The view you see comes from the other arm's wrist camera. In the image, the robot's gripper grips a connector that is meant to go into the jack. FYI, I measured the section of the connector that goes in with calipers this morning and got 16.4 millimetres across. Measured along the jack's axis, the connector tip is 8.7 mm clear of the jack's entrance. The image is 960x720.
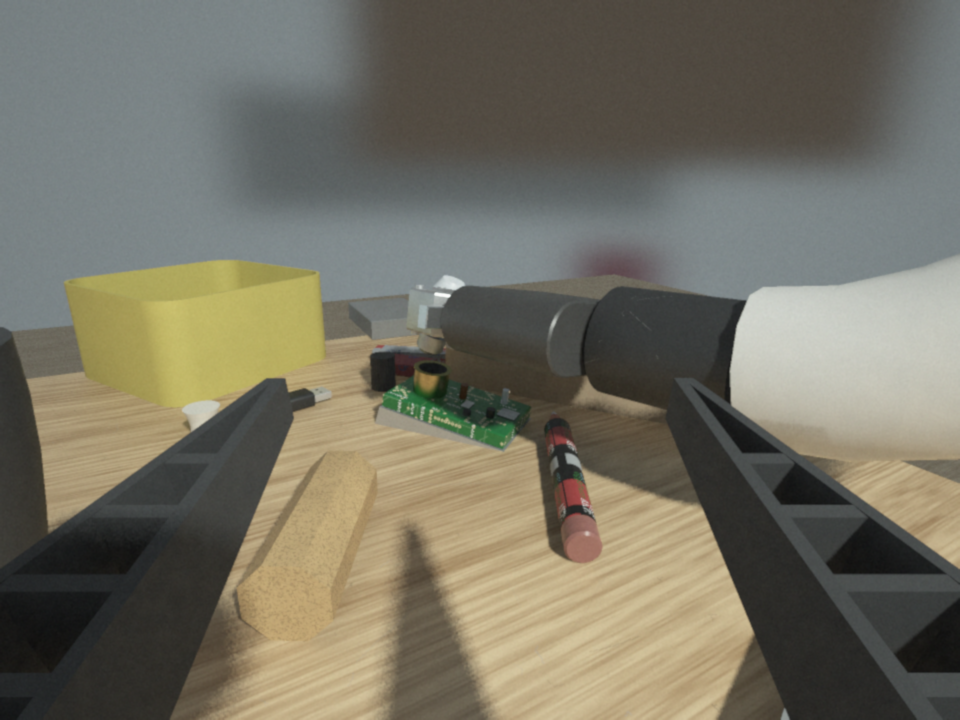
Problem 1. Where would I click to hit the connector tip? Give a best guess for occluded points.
x=428, y=350
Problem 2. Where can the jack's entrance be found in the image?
x=432, y=368
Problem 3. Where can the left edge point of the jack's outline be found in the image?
x=418, y=366
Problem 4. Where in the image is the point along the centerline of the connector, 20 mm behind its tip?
x=439, y=320
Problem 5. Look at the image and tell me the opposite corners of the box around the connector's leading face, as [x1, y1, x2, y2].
[419, 345, 437, 355]
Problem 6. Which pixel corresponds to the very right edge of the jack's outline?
x=447, y=369
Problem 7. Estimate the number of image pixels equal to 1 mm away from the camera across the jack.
0.7
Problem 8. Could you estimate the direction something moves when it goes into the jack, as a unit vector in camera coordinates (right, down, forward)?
[-0.15, 0.91, 0.38]
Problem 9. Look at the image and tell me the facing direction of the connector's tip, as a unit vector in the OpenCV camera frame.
[-0.35, 0.86, 0.38]
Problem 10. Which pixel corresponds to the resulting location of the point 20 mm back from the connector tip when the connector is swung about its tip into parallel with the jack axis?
x=432, y=318
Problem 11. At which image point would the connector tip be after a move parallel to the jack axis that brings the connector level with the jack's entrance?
x=426, y=363
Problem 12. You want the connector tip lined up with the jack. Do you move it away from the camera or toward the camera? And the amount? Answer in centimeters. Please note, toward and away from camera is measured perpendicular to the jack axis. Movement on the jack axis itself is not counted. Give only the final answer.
Toward, 0.51 cm
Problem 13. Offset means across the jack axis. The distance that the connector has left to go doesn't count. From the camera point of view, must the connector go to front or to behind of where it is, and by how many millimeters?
To front, 5.1 mm
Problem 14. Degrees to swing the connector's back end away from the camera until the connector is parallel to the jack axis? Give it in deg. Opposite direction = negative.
2
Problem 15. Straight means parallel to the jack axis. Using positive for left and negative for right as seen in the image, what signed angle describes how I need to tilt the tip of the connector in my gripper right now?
-12°
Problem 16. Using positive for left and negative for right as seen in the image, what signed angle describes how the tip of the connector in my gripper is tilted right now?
12°
